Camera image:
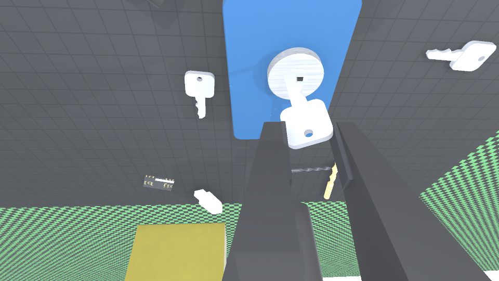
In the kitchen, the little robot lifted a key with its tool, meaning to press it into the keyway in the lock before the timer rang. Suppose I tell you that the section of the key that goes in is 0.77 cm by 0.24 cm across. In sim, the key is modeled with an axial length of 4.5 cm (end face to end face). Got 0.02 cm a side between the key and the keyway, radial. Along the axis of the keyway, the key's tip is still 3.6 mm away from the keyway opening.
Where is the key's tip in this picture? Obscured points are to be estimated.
[290, 71]

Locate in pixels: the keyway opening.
[295, 79]

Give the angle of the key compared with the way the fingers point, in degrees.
12

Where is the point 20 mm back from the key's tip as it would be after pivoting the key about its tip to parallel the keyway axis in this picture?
[295, 97]

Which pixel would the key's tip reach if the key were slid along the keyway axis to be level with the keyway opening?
[289, 67]

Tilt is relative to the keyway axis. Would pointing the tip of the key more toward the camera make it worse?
Yes

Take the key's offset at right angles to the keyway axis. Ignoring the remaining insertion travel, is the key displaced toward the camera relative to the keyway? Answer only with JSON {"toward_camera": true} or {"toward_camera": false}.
{"toward_camera": true}

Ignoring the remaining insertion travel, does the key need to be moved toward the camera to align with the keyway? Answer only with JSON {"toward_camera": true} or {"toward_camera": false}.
{"toward_camera": false}

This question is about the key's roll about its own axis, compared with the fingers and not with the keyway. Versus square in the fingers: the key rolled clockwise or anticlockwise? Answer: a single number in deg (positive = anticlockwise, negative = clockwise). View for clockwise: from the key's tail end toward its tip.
20

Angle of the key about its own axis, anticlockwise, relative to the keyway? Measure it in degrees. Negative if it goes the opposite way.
21

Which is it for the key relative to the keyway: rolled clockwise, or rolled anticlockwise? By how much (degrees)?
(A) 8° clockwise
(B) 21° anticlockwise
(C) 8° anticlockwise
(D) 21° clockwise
B

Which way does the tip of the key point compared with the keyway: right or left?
Left

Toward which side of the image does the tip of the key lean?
Left
